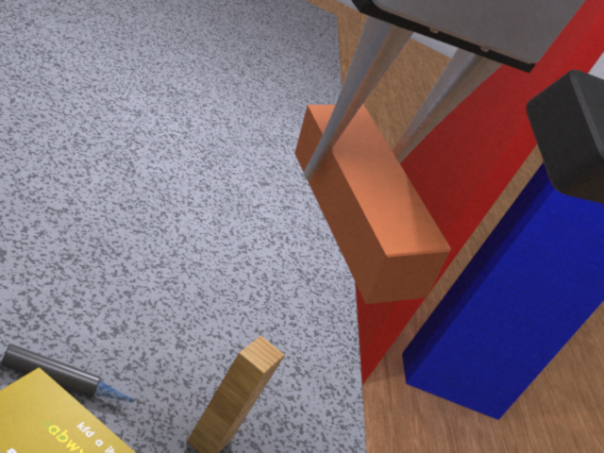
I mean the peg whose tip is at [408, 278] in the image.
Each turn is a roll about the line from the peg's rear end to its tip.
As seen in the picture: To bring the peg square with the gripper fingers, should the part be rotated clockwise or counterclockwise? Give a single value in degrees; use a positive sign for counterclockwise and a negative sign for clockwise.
-17
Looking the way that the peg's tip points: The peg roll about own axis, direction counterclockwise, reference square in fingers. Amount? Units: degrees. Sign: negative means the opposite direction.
-17
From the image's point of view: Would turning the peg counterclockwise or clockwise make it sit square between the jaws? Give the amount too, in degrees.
clockwise, 17 degrees
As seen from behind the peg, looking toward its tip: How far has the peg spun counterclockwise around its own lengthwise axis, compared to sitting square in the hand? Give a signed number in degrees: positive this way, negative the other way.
-17
